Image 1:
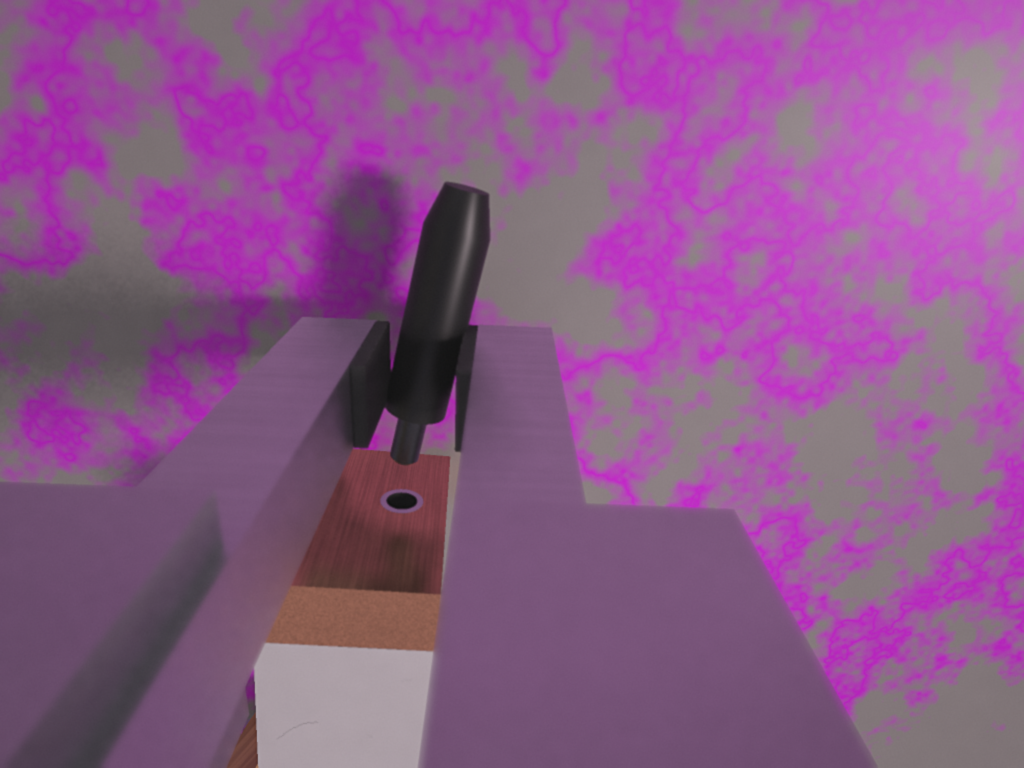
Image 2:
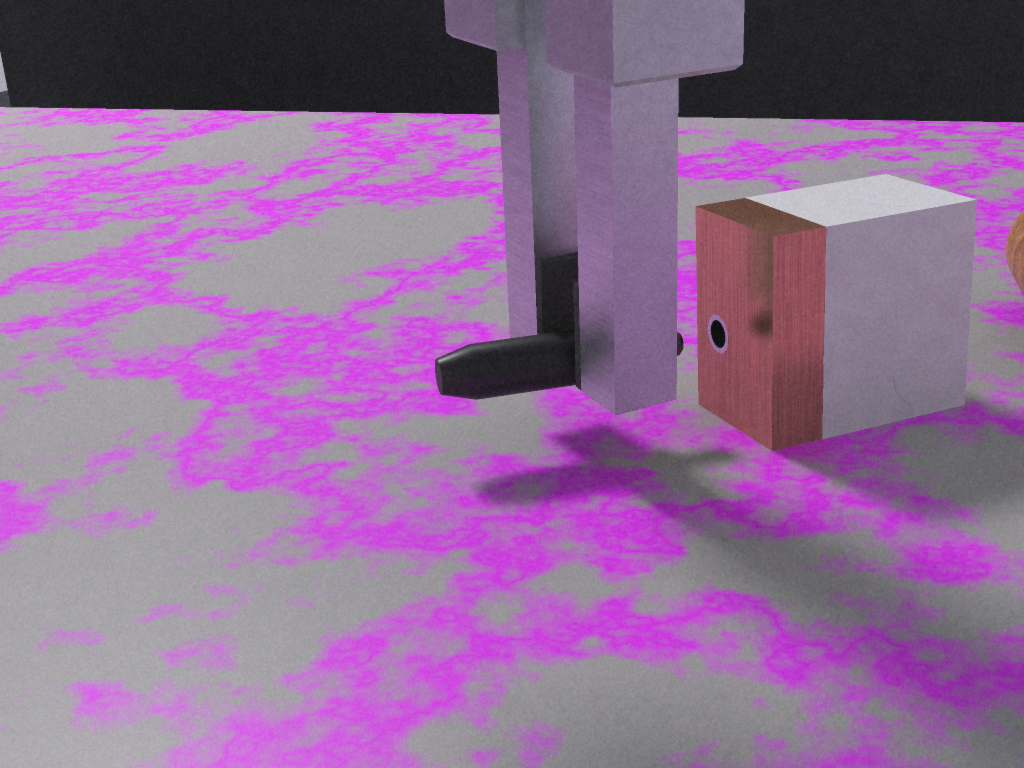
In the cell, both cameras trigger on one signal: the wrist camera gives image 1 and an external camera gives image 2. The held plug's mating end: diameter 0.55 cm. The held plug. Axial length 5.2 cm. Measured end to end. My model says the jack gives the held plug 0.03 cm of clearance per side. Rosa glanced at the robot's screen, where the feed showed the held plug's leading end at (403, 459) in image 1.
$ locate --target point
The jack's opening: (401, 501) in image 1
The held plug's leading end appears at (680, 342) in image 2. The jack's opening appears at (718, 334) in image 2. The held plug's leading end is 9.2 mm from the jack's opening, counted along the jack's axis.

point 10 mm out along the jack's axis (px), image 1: (404, 456)
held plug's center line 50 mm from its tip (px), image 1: (464, 198)
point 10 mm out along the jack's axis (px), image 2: (676, 342)
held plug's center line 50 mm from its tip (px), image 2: (446, 375)
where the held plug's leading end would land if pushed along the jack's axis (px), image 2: (718, 334)
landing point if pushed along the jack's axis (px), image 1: (400, 500)

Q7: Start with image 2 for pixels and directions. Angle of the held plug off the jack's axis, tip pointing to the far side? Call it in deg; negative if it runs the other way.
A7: -7.5

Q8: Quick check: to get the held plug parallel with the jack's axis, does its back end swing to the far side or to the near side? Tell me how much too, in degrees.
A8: near side, 7.5 degrees

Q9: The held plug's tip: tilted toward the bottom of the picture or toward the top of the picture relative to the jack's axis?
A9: down

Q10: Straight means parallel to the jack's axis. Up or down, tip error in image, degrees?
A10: Down 3.3°

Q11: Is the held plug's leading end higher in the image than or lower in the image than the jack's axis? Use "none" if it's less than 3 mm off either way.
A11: none

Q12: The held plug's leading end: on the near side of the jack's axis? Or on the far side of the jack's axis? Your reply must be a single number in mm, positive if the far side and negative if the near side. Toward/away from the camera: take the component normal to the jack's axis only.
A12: -0.2
